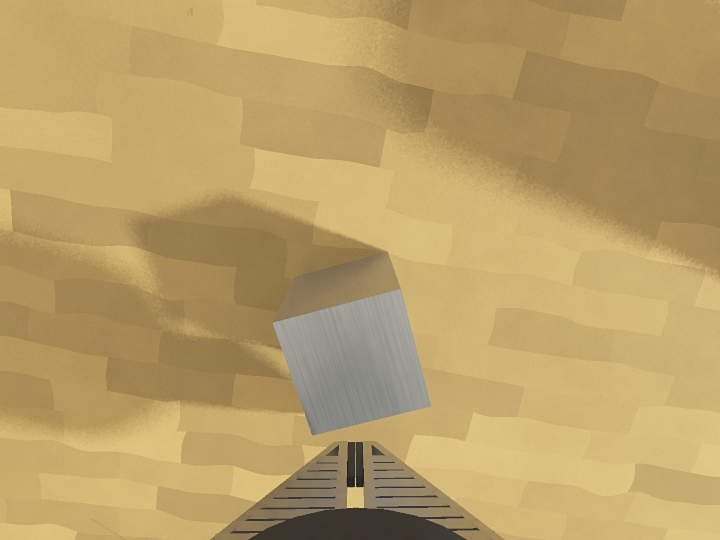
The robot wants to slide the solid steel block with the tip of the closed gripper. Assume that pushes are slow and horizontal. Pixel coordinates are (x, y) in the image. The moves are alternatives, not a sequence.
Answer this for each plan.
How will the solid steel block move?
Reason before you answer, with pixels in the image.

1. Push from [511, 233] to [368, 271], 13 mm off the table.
Center of mass: [354, 333]
Looking along the push, its line passes 15 mm right of the center of mass.
Pushing on the right turns it counterclockwise.
Answer: It slides, and turns counterclockwise by about 55° (seen from above).

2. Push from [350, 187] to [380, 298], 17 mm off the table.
Center of mass: [354, 333]
Looking along the push, its line passes 10 mm left of the center of mass.
Pushing on the left turns it clockwise.
Answer: It slides, and turns clockwise by about 15° (seen from above).

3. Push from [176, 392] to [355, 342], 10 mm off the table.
Center of mass: [354, 333]
Looking along the push, its line passes 8 mm right of the center of mass.
Pushing on the right turns it counterclockwise.
Answer: It slides, and turns counterclockwise by about 70° (seen from above).
